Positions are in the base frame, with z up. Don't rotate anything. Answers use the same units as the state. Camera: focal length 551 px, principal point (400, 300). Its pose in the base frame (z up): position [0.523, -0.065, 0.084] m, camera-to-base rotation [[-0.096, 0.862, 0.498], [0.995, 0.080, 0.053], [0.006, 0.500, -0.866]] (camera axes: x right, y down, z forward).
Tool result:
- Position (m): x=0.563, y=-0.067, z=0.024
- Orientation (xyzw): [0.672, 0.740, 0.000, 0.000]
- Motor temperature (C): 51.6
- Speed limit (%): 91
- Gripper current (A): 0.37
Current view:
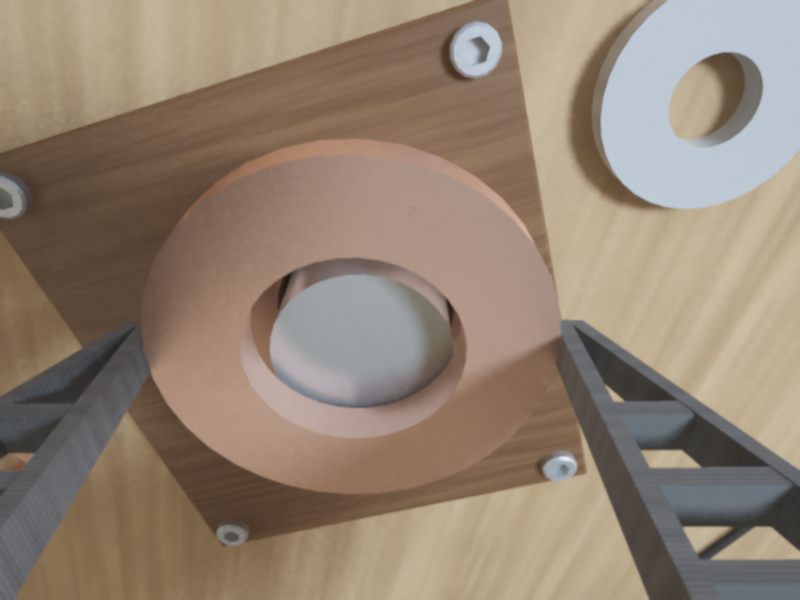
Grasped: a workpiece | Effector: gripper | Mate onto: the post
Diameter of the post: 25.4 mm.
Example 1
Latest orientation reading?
[0.672, 0.740, 0.000, 0.000]
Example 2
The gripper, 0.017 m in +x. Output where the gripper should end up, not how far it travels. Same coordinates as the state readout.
x=0.580, y=-0.067, z=0.024
